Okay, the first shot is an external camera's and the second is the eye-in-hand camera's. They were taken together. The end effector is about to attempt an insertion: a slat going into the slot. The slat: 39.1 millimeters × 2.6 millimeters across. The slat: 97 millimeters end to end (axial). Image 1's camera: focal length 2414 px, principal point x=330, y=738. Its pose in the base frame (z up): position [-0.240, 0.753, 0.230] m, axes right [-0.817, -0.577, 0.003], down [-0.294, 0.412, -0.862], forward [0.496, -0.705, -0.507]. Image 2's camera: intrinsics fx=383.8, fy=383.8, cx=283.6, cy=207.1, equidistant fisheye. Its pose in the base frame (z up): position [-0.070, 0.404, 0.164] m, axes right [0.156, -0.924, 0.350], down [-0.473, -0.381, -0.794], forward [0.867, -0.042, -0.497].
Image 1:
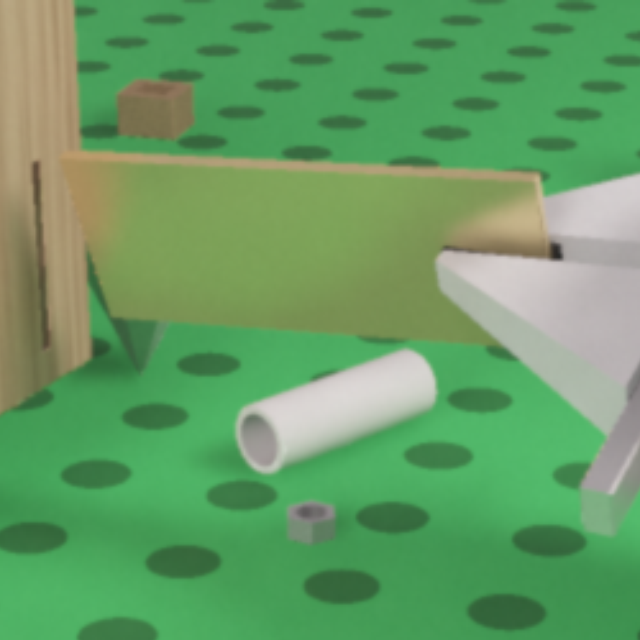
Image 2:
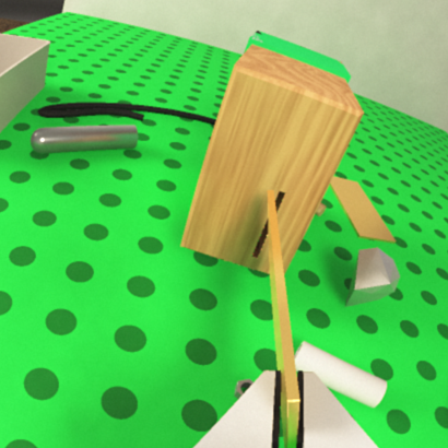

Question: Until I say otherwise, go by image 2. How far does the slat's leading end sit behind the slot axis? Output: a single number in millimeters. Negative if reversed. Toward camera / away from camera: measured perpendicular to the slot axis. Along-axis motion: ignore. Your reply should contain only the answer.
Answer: -5.9

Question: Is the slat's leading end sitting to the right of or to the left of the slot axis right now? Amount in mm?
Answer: right, 1.7 mm

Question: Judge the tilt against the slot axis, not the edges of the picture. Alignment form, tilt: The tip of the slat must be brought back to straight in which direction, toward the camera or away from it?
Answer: The tip must be brought back 3° toward the camera.

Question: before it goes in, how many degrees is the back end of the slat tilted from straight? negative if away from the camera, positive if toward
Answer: +3°

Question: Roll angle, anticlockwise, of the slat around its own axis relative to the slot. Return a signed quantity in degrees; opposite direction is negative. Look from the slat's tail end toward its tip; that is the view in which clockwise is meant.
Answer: 20

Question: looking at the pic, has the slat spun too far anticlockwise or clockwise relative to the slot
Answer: anticlockwise
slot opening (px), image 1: x=41, y=257
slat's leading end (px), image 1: x=87, y=236
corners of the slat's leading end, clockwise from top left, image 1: x=63, y=150, x=115, y=309, x=110, y=317, x=58, y=158
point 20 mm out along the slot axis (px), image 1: x=125, y=273
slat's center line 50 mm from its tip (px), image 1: x=317, y=250
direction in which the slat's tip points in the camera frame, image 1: [-0.92, -0.13, 0.37]
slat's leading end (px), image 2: x=271, y=230
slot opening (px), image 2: x=267, y=226
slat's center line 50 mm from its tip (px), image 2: x=278, y=311
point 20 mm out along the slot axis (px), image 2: x=264, y=253
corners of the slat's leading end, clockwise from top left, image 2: x=267, y=190, x=273, y=189, x=274, y=265, x=269, y=266
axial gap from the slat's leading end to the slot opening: 11.2 mm
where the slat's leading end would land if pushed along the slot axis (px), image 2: x=272, y=216
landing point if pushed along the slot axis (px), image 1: x=40, y=227
